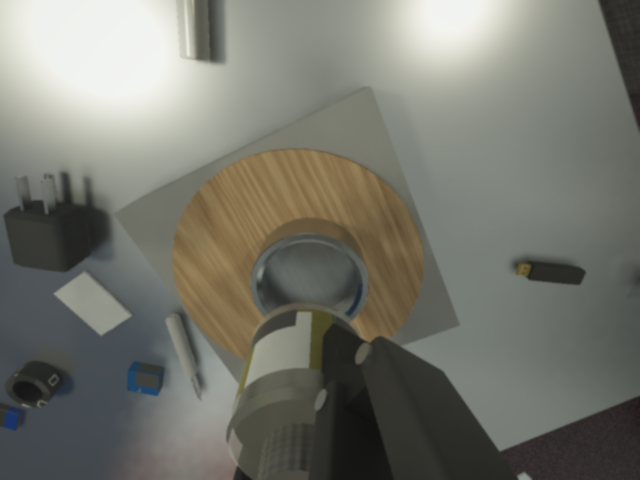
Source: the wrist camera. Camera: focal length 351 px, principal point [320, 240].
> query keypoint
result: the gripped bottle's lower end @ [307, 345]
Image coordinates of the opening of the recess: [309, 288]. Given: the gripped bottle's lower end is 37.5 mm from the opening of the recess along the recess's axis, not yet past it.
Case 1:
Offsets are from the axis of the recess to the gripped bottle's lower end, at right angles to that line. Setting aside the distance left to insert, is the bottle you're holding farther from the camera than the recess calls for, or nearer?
Farther
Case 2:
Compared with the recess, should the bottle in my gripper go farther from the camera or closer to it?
It should go closer to the camera.
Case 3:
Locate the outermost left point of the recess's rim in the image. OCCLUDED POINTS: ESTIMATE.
[260, 285]
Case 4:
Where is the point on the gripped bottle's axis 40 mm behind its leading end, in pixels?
[301, 443]
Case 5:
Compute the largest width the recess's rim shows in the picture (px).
98 px
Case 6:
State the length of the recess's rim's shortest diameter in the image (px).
84 px
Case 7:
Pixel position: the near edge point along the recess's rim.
[312, 243]
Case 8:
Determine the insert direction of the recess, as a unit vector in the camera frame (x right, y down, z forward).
[0.01, -0.40, 0.92]
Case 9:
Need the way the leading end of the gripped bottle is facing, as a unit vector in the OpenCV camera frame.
[0.01, -0.40, 0.92]
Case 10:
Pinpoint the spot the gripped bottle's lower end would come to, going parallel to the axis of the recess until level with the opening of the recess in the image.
[310, 291]
